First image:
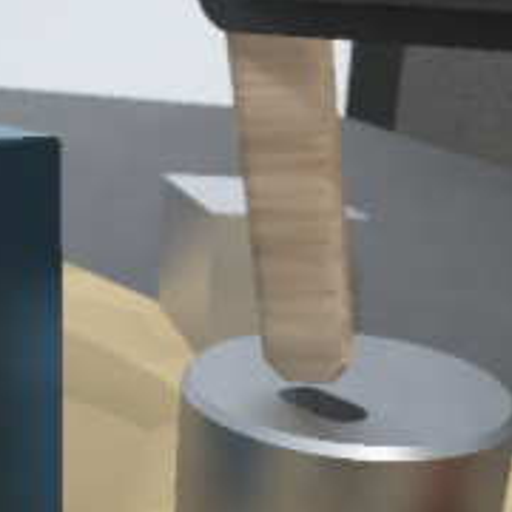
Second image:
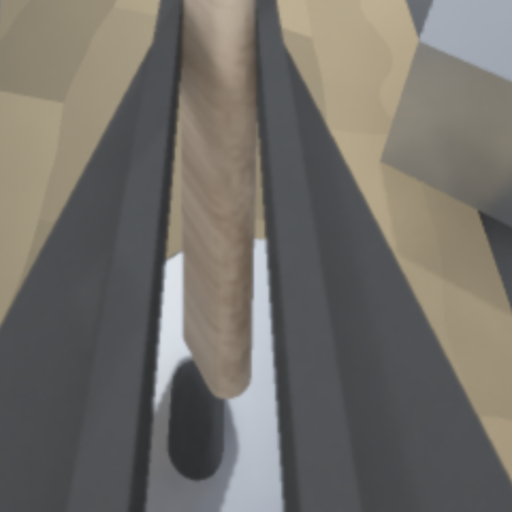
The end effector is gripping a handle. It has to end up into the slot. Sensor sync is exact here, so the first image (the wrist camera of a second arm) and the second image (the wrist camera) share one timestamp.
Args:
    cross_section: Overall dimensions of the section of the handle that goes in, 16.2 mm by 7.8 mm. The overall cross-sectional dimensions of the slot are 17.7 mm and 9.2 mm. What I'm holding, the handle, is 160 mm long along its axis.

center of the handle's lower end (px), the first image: (310, 377)
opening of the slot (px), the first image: (322, 403)
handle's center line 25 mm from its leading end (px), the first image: (297, 240)
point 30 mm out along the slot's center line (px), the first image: (341, 229)
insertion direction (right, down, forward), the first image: [-0.10, 0.92, 0.37]
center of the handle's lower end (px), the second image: (215, 371)
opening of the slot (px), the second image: (196, 416)
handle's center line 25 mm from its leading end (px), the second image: (216, 250)
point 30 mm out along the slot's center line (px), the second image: (233, 279)
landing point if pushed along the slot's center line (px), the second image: (213, 381)
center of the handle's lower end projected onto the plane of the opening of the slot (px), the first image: (309, 390)

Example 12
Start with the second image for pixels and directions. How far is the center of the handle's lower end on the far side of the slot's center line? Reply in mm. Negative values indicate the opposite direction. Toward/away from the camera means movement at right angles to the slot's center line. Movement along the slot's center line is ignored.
6

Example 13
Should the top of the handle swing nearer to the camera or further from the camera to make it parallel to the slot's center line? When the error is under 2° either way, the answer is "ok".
ok

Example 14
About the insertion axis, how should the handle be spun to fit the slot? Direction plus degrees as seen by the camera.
CW 30°

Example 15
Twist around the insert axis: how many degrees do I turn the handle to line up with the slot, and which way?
30°, clockwise

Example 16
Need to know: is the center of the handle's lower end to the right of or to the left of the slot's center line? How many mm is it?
1 mm right

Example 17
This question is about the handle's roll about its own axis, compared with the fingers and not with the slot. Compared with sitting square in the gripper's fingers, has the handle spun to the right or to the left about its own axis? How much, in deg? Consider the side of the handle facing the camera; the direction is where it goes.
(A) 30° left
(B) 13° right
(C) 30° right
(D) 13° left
C

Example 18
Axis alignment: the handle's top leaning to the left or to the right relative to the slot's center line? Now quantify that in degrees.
12° left

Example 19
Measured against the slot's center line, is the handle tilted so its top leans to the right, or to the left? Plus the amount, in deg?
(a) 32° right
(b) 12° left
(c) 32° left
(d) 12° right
b
